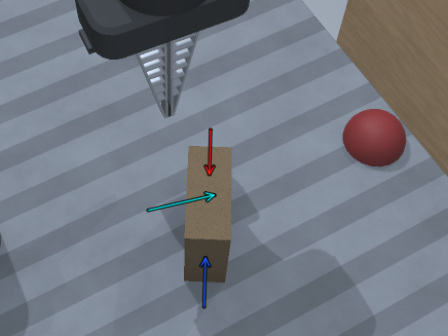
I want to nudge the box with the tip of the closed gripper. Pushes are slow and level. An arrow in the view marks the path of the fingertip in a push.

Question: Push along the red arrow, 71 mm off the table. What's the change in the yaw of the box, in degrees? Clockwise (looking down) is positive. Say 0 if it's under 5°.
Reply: 0
